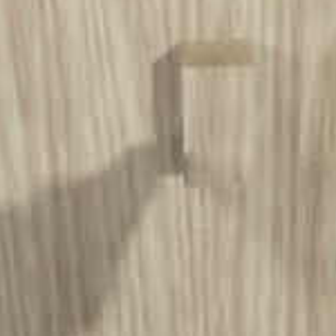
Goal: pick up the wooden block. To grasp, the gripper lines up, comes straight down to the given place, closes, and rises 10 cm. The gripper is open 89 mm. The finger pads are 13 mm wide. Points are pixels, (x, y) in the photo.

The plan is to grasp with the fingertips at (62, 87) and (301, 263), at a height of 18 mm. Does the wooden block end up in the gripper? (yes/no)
no
